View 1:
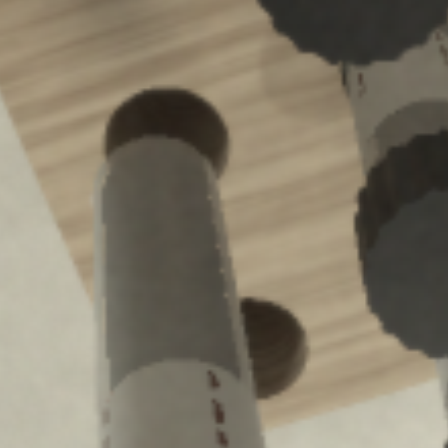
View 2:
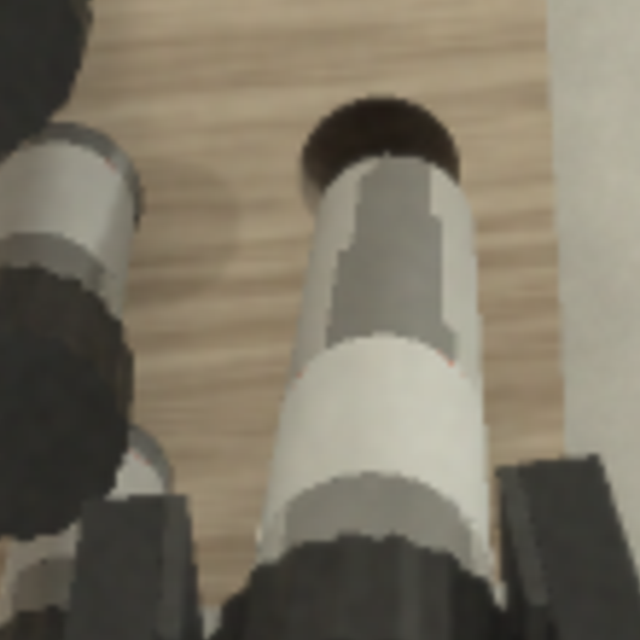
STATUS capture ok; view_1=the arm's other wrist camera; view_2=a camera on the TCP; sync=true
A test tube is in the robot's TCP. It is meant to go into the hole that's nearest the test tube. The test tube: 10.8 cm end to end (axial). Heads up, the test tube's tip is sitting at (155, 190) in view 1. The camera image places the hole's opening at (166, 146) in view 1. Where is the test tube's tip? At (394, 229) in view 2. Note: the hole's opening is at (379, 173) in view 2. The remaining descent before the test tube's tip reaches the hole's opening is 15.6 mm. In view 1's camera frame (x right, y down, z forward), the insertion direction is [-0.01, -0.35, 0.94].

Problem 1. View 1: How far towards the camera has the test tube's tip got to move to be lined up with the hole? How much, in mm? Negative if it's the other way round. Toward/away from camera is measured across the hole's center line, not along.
-0.4
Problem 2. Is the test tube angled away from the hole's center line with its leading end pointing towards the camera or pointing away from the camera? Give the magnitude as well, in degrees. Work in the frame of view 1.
towards, 1 deg
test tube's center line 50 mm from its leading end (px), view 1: (176, 408)
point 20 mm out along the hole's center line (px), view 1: (160, 208)
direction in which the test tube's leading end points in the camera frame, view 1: [-0.10, -0.37, 0.92]
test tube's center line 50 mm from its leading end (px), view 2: (382, 414)
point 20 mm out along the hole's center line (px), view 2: (390, 238)
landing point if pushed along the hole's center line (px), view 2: (385, 179)
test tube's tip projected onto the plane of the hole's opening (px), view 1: (160, 142)
